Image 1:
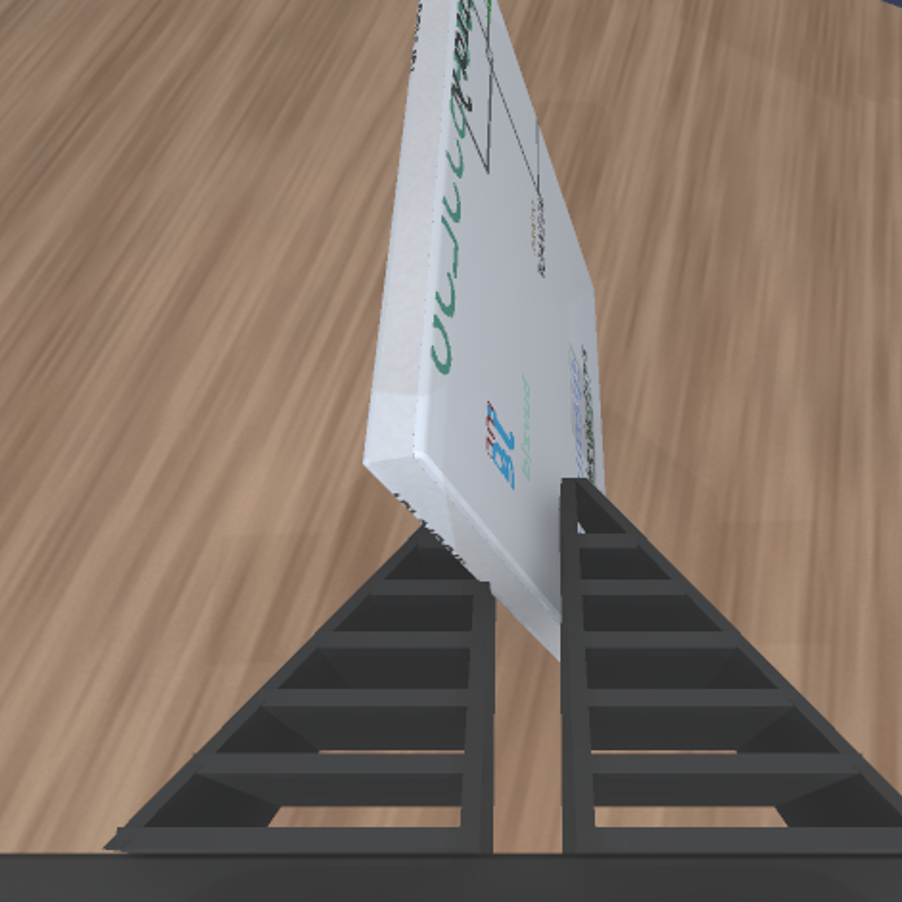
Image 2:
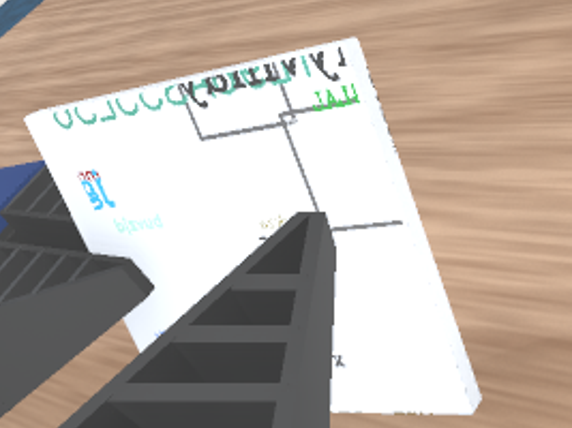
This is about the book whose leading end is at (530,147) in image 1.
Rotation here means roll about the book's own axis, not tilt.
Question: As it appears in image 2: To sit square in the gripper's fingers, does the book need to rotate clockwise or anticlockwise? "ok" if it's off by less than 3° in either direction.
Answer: Anticlockwise

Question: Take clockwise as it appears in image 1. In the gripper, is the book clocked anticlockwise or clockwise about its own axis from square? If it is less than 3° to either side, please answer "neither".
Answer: Anticlockwise

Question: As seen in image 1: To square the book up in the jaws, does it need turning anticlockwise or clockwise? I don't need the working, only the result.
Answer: Clockwise
